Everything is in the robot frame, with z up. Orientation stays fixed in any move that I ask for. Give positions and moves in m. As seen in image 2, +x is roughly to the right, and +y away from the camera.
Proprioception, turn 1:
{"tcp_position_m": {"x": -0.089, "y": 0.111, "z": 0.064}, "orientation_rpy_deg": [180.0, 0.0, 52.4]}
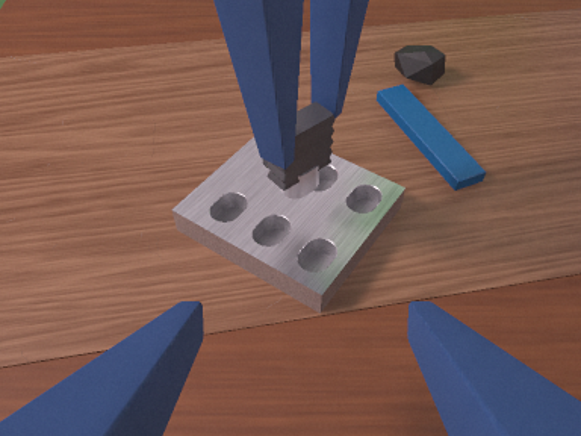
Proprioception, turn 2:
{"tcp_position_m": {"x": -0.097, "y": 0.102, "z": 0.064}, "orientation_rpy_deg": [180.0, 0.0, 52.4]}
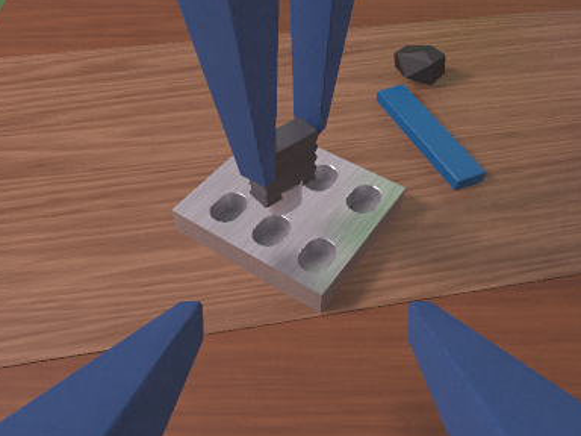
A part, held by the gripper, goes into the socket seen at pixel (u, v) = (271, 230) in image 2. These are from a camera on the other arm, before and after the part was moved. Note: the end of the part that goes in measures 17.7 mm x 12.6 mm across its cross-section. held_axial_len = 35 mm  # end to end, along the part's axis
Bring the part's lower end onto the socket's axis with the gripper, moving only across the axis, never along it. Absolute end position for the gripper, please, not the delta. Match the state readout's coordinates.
{"x": -0.103, "y": 0.105, "z": 0.064}
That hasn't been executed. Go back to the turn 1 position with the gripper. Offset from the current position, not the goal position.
{"x": 0.008, "y": 0.009, "z": 0.000}
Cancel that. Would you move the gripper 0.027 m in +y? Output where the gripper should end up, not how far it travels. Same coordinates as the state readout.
{"x": -0.097, "y": 0.129, "z": 0.064}
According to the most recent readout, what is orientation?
[180.0, 0.0, 52.4]
